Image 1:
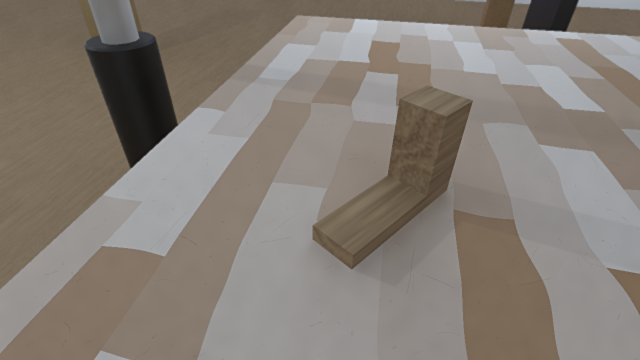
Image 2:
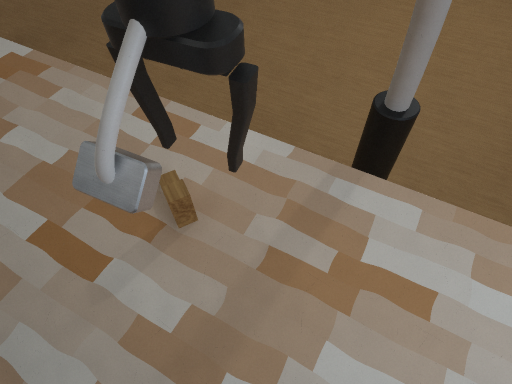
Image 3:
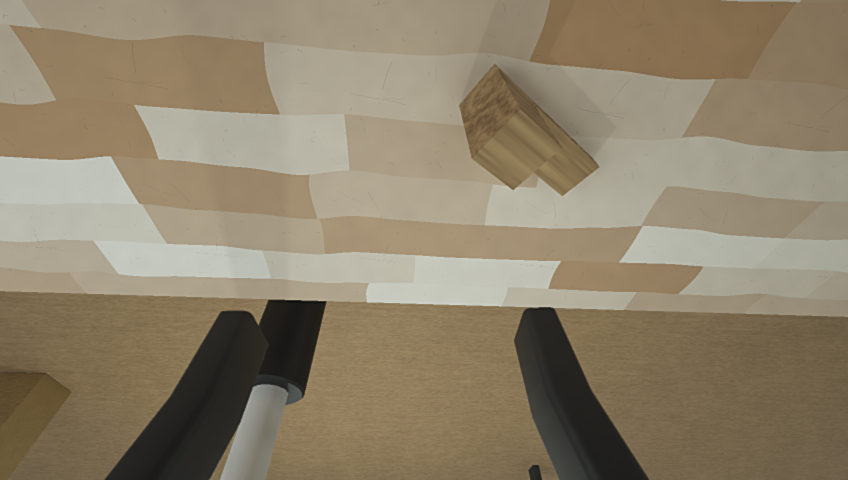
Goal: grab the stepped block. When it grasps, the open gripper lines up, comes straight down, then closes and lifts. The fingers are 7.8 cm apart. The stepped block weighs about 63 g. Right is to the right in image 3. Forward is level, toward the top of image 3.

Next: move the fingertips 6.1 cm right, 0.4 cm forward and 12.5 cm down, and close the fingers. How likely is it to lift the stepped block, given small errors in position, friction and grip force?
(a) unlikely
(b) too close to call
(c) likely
c

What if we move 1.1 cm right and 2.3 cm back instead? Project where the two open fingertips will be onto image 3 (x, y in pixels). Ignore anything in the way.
[314, 366] and [538, 363]

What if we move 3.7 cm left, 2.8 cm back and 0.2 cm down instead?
[184, 369] and [402, 366]

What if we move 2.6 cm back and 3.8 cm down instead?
[309, 287] and [488, 285]

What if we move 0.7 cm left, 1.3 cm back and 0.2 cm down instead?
[254, 346] and [488, 343]
